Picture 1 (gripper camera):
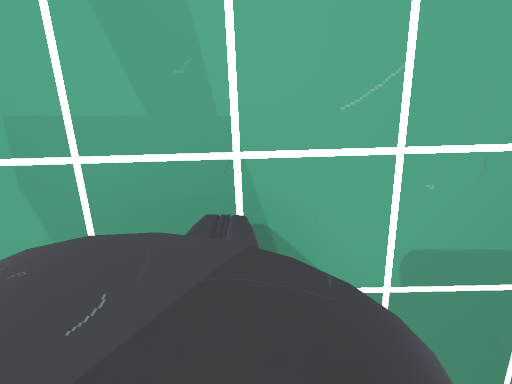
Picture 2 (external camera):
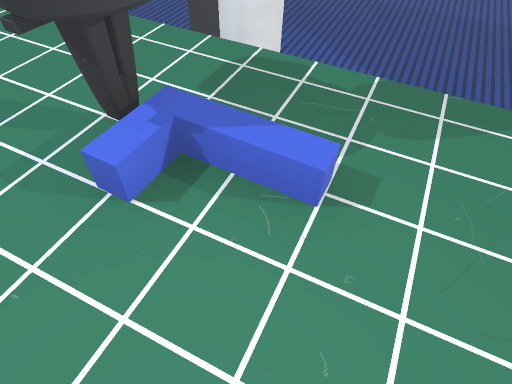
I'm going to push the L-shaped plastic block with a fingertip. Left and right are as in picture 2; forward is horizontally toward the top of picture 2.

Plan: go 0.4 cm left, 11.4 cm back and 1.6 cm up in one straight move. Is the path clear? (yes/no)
no
